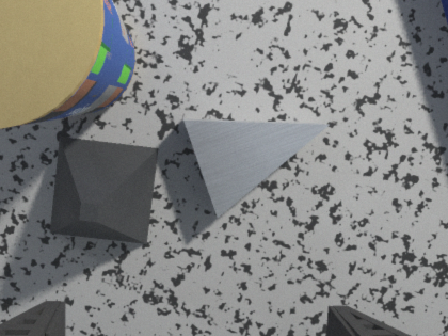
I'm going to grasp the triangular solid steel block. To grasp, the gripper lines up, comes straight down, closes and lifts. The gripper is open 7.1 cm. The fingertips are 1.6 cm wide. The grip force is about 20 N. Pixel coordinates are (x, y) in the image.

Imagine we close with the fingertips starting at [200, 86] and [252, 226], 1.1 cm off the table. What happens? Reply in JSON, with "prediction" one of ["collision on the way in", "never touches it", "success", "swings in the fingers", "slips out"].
{"prediction": "success"}
